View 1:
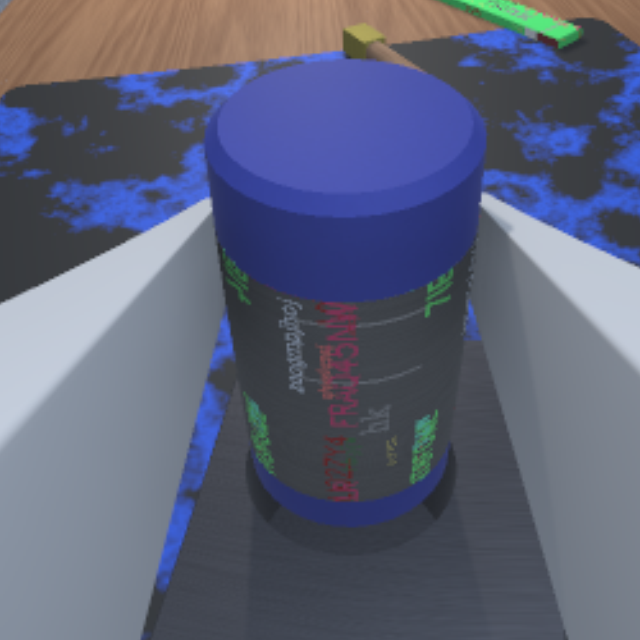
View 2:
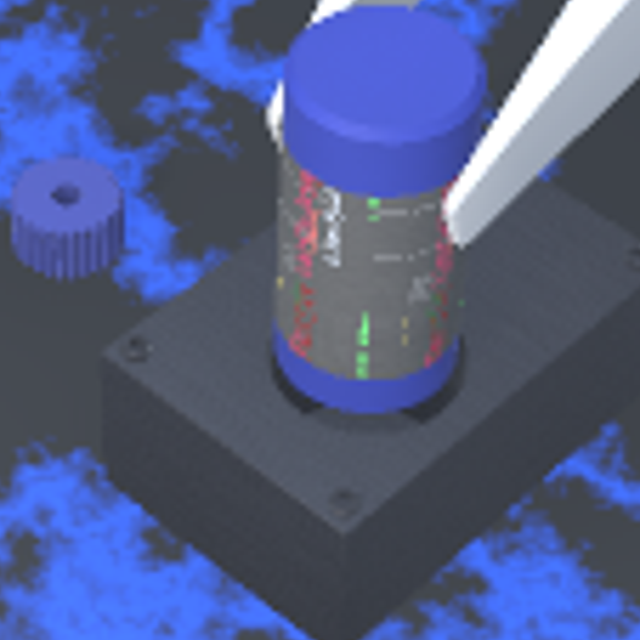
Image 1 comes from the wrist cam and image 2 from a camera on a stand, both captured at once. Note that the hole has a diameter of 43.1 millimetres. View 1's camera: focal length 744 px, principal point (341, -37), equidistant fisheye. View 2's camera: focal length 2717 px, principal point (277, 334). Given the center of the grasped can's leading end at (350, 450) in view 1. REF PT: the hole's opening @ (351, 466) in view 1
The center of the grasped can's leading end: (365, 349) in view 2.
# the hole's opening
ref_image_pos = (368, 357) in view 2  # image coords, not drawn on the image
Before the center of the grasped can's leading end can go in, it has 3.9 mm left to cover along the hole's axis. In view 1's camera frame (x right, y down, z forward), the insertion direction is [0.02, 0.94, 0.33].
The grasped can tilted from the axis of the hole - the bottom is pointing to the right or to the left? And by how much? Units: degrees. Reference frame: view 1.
0°
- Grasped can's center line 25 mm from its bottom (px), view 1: (349, 378)
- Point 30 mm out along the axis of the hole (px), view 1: (349, 381)
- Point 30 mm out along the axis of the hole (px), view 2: (375, 260)
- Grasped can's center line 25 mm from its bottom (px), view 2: (371, 268)
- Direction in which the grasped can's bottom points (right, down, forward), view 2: [-0.02, 0.67, 0.74]
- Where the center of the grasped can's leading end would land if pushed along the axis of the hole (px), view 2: (364, 361)
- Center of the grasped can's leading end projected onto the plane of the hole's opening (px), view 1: (350, 460)
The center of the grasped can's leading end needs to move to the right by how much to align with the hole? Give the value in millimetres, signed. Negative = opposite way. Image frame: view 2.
0.7
